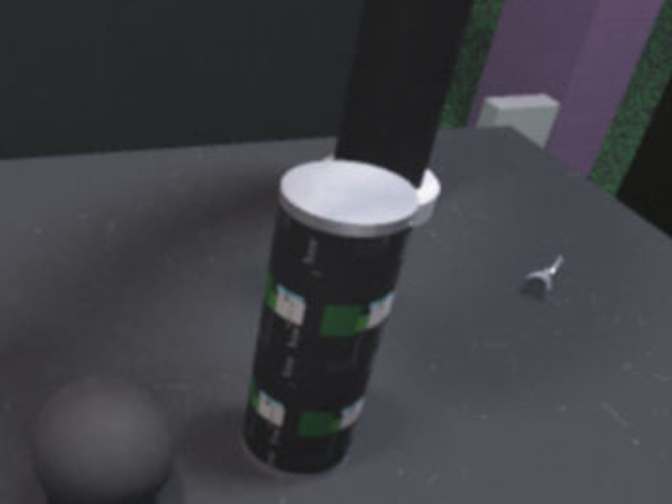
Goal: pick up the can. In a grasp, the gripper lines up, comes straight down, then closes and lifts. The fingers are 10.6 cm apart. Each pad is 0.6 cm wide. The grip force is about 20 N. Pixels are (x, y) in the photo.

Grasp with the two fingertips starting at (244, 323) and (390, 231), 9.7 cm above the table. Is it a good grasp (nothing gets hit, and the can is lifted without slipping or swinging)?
Yes
